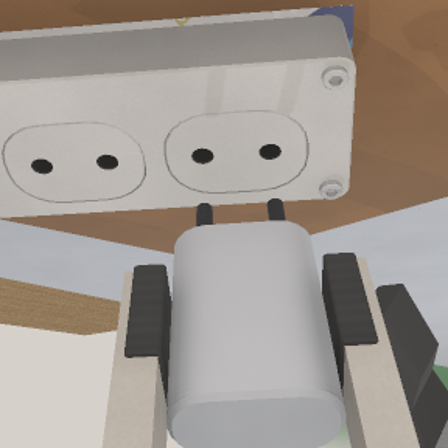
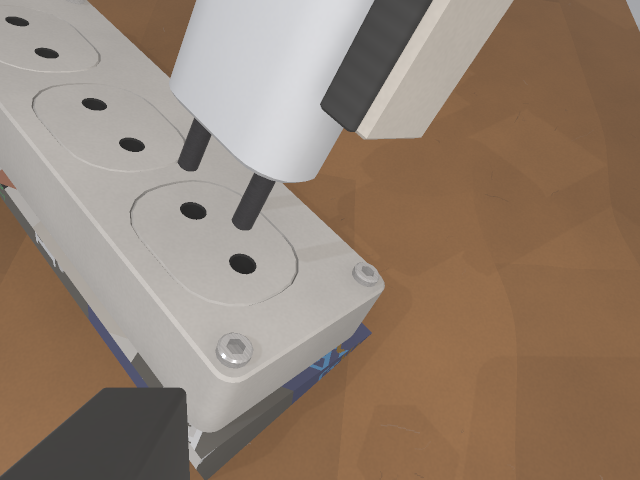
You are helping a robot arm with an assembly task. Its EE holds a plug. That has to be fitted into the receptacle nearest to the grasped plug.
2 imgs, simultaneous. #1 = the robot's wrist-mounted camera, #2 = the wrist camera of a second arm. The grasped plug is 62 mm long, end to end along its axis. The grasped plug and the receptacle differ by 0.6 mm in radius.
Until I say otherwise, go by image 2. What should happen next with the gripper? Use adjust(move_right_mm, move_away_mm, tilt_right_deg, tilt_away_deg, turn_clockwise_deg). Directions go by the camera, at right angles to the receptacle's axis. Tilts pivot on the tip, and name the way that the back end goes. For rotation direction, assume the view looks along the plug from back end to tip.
adjust(3.5, 3.9, -6, -5, -1)
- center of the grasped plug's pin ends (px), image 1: (239, 205)
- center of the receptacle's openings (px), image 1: (236, 154)
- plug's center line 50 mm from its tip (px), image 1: (252, 371)
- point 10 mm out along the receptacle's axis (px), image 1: (237, 180)
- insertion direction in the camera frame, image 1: [0.01, -0.61, 0.79]
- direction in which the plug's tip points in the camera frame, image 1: [0.00, -0.50, 0.87]
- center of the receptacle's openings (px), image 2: (217, 236)
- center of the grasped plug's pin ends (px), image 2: (213, 194)
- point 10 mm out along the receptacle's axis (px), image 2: (228, 203)
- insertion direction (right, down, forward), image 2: [-0.36, 0.71, 0.61]
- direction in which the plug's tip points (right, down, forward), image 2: [-0.46, 0.73, 0.51]
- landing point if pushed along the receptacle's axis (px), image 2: (198, 243)
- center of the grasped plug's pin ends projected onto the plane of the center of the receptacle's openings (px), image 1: (237, 167)
